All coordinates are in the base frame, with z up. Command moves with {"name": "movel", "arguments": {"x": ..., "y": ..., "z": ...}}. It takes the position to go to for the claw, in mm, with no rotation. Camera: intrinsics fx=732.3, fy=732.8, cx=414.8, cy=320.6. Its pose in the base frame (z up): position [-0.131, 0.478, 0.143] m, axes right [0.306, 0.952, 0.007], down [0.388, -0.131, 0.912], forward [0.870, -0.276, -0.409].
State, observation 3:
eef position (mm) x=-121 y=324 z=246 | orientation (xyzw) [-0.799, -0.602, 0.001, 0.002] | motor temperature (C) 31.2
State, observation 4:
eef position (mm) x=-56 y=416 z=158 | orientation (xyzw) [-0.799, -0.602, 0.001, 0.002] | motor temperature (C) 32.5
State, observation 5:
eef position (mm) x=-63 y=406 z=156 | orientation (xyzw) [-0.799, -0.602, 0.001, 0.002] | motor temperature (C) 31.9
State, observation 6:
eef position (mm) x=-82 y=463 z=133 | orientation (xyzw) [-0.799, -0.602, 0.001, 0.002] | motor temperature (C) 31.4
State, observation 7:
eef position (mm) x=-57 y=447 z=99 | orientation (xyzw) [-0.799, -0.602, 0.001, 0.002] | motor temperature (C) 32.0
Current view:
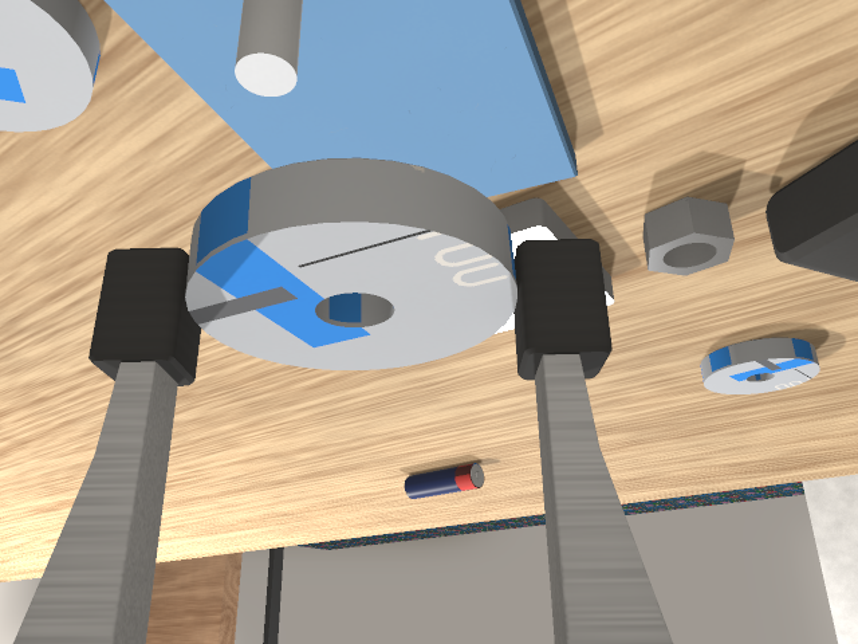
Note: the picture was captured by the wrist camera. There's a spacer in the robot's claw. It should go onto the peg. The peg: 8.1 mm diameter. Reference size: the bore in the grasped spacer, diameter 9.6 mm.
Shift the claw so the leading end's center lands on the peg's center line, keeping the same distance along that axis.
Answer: {"name": "movel", "arguments": {"x": -66, "y": 437, "z": 99}}

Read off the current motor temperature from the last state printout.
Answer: 32.0 C

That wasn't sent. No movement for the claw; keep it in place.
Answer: {"name": "movel", "arguments": {"x": -57, "y": 447, "z": 99}}
